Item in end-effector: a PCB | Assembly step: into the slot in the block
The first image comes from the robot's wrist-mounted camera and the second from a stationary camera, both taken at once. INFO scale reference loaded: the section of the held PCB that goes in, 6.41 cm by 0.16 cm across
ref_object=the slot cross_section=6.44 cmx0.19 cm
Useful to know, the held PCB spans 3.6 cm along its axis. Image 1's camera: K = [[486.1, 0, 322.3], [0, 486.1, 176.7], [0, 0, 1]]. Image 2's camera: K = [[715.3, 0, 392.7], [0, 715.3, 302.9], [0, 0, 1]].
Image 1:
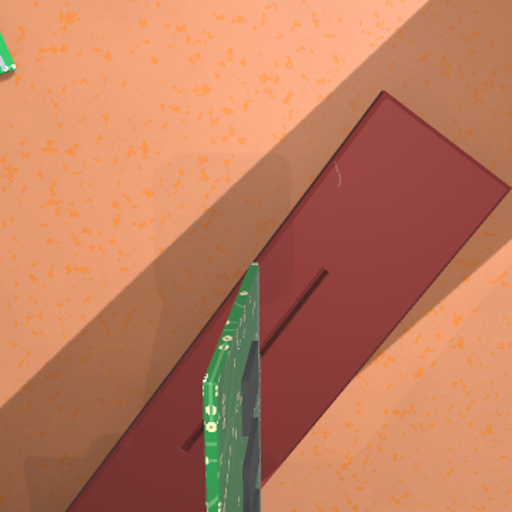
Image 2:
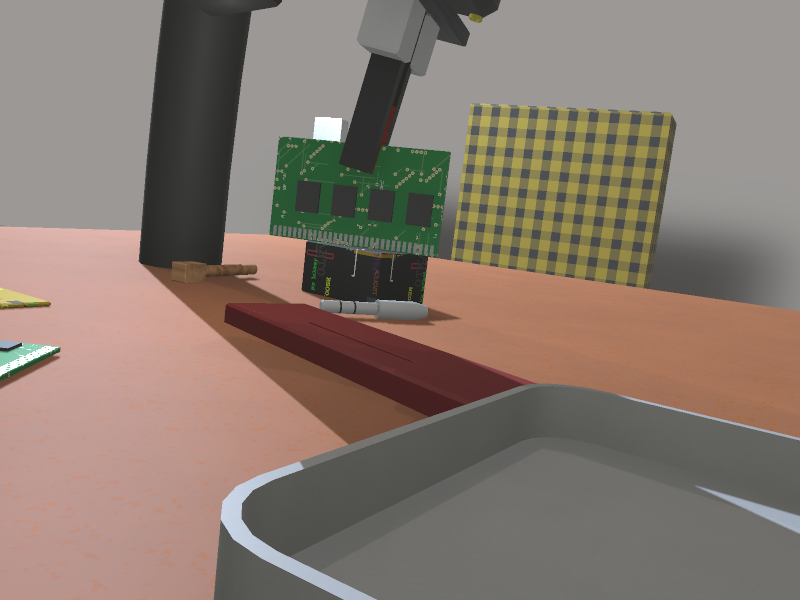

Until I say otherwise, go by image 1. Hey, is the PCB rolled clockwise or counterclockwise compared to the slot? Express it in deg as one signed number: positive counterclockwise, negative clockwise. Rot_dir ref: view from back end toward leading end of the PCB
36
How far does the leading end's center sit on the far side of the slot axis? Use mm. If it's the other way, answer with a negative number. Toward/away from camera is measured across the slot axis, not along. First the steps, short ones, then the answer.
Image 1: leading end at x=256, y=420, slot at x=251, y=364
Image 2: leading end at x=350, y=245, slot at x=356, y=340
Let g be the gap along the axis, d the offset away from image 1's camera, and s the offset to the right in image 1
s ≈ 4.0 mm
In image 1 it looks 9.5 mm out along the axis: 0.54 g + 0.84 d - 0.02 s = 9.5
In image 2 it looks 33.3 mm out along the axis: 0.98 g - 0.1 d + 0.16 s = 33.3
Solving: g = 32.4 mm, d = -9.4 mm
So: -9.4
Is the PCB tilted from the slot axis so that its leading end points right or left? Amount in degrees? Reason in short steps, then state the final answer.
Leading end at x=256, y=420
10 mm back along its center line: x=248, y=460
If it were straight, that would be at x=248, y=460
The difference has a component of 0.7 px right
At about 5.81 px/mm, that's 0.7 / 5.81 = 0.1 mm
Its back end leans asin(0.1 / 10) = 1° that way, so its leading end points left
So: Left, 1°
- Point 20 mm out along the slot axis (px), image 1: x=237, y=415
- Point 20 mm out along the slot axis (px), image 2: x=362, y=284
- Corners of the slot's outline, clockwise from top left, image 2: x=308, y=322, x=313, y=322, x=414, y=360, x=409, y=361
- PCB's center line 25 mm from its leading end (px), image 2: x=358, y=175
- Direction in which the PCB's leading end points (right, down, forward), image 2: [-0.12, 0.99, 0.12]
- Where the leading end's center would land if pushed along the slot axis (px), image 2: x=341, y=334
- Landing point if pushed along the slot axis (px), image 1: x=274, y=335
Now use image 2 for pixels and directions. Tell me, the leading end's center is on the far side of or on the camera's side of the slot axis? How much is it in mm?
Far side, 8.3 mm
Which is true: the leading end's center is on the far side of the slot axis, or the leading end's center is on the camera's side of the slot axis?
Far side
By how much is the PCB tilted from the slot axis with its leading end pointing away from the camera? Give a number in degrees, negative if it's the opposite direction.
-1
